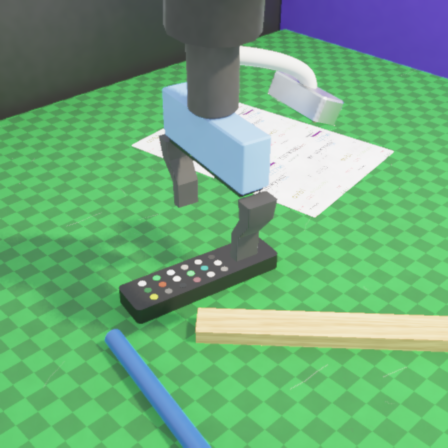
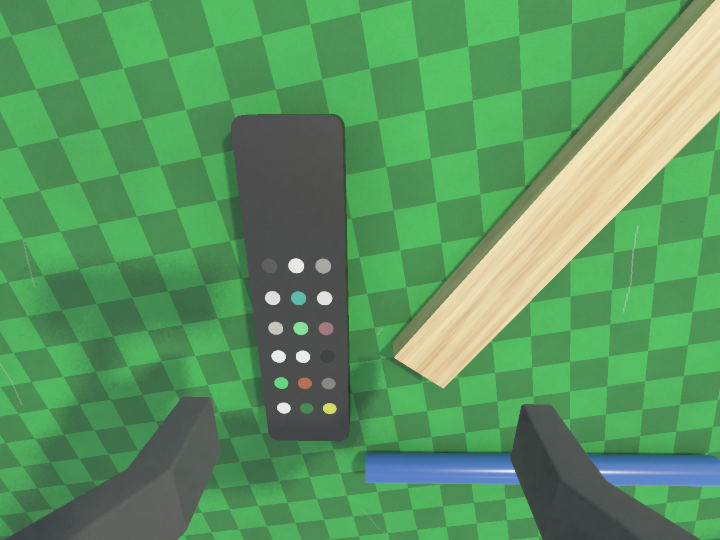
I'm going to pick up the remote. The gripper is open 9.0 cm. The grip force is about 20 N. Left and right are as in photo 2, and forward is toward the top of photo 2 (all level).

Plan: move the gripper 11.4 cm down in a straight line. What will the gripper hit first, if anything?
The remote
